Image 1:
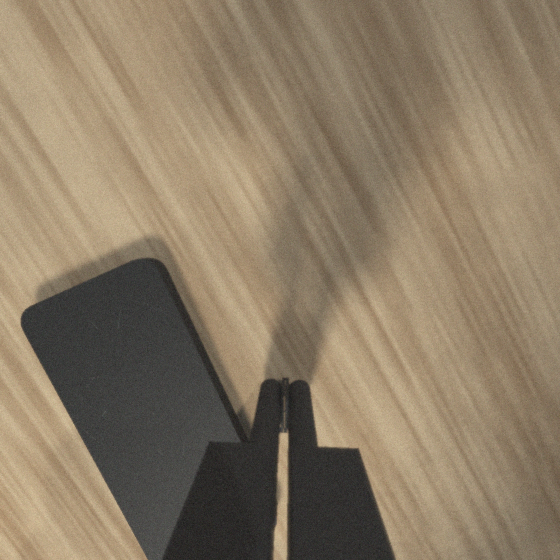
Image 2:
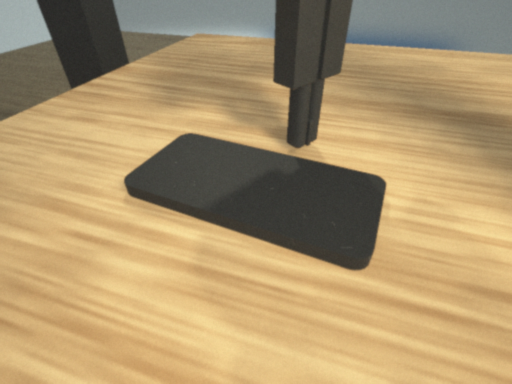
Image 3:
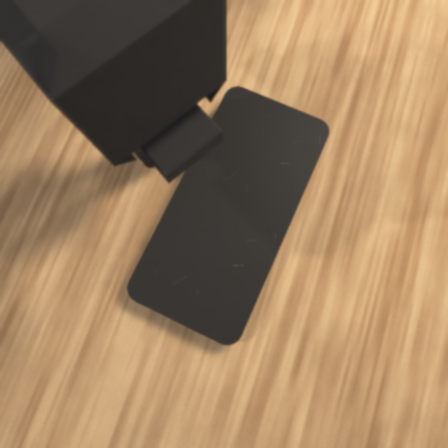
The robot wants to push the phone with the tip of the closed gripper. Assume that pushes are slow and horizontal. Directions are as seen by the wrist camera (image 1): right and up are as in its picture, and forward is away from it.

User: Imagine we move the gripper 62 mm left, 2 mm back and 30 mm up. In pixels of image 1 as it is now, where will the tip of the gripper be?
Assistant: (150, 328)

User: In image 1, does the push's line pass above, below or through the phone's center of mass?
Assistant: Above it

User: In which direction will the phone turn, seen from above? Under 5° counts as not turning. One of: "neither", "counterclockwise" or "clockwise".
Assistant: counterclockwise
